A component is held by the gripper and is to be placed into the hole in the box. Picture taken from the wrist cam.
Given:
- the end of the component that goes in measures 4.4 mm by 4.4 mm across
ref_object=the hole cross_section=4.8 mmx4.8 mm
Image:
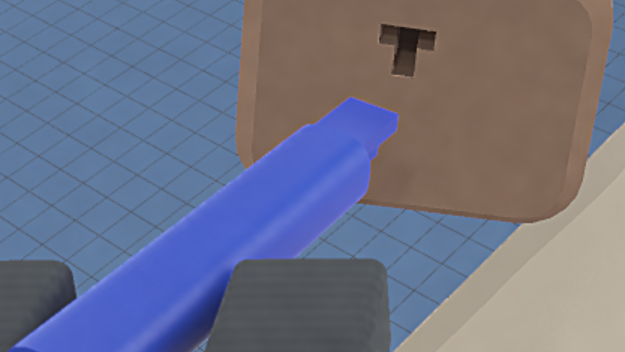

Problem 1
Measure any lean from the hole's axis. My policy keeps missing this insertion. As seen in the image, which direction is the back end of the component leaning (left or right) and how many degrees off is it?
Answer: Left, 23 degrees
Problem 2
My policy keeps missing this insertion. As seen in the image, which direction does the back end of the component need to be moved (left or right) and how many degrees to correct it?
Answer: Right, 23 degrees
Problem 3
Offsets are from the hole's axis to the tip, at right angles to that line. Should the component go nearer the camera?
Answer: Yes
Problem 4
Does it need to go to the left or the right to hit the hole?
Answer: right
